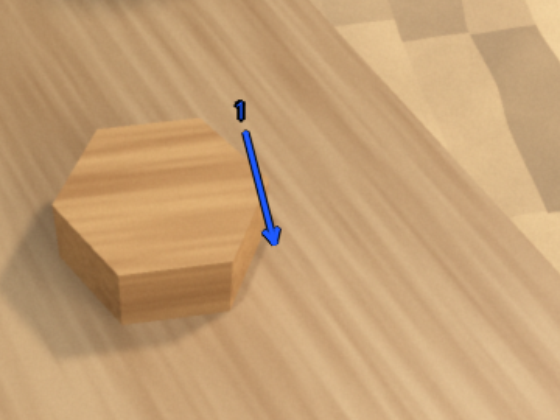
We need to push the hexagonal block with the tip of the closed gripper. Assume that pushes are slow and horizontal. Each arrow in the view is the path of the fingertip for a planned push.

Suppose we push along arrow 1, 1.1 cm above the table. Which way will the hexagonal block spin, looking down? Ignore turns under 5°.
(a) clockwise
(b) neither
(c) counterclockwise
a
